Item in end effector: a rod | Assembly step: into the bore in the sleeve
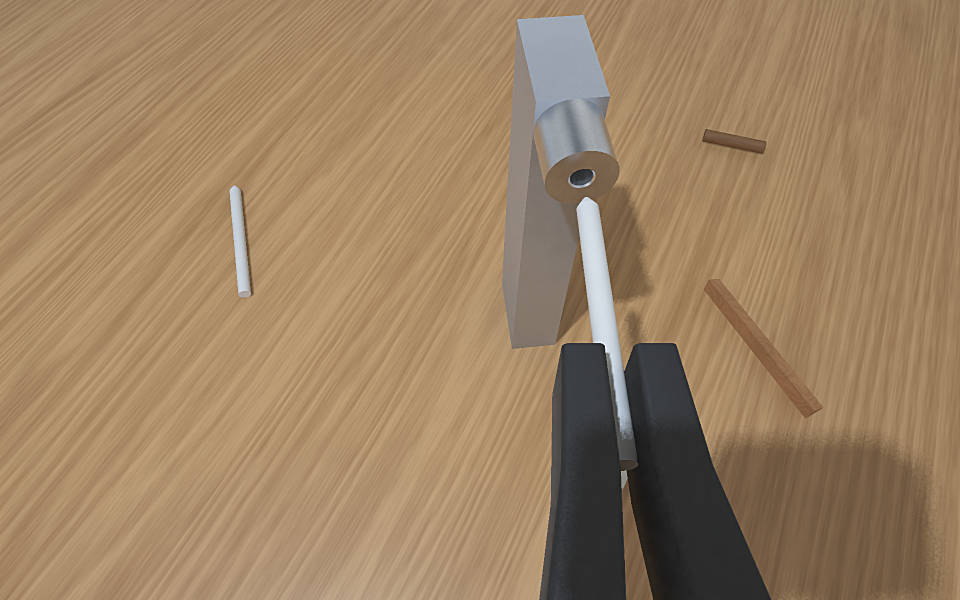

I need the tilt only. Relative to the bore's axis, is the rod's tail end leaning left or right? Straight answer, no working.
left

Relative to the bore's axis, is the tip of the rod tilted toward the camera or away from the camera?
away

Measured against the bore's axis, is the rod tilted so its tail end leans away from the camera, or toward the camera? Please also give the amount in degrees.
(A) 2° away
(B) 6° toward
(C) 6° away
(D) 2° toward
B

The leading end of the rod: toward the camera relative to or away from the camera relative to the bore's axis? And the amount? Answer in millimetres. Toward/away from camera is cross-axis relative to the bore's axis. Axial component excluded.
toward, 0.7 mm

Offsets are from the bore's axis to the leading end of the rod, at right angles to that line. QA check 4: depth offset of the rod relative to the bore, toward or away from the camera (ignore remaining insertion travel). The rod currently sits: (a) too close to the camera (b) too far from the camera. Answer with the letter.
a
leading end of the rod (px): x=586, y=199
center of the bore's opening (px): x=581, y=178
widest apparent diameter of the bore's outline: 25 px
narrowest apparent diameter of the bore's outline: 16 px
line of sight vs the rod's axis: 45°
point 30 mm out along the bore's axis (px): x=605, y=268
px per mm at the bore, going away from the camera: 2.4
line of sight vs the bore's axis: 49°
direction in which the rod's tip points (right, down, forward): [0.00, -0.81, 0.59]
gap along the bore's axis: 7.9 mm
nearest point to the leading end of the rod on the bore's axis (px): x=587, y=200
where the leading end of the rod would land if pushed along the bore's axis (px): x=580, y=177
